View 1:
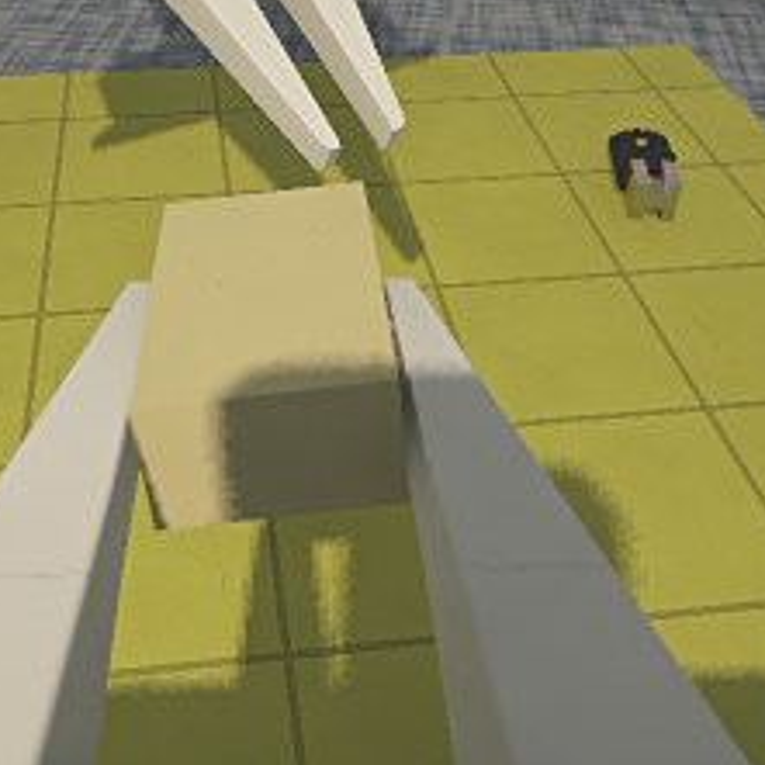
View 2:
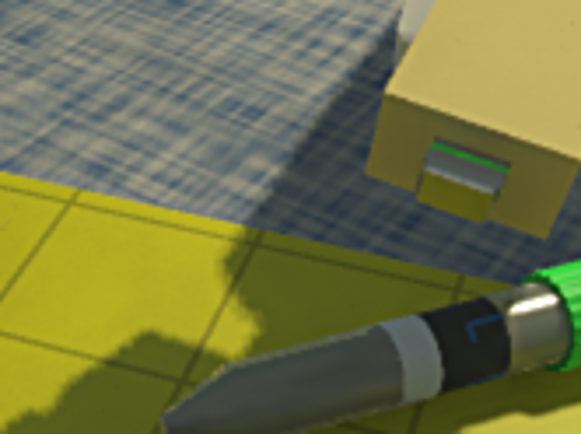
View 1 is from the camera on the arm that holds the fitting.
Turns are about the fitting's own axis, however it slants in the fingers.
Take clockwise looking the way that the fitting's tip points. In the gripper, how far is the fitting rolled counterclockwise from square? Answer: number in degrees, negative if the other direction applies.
+7
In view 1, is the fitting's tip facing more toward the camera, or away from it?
Away
